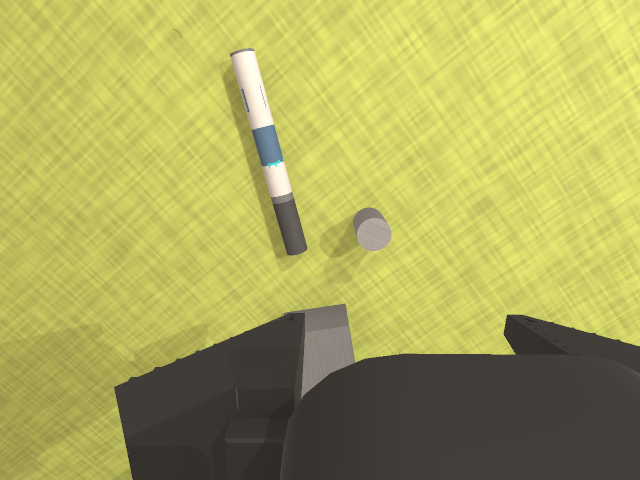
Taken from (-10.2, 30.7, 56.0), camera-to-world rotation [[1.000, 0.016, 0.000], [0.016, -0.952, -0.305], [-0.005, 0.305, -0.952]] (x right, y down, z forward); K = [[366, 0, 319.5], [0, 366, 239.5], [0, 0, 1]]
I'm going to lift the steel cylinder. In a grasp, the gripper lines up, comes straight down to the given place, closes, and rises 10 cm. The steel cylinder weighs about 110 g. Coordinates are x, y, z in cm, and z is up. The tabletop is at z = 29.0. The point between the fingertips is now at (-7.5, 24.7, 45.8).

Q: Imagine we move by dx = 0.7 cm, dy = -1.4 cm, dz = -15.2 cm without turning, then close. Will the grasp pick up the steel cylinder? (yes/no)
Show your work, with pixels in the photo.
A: Open fingertips: (324, 230) and (411, 231)
Their height above the table: 1.6 cm
Way in: clear.
The fingers overlap it by 1.6 cm from their tips.
Width at the pads: 2.3 cm
Once gripped, the pads press on it head-on.
Weight: about 110 g
Center of mass: (371, 228), 0.2 cm horizontally from the middle of where it's gripped
The pads can hold that.
Answer: yes
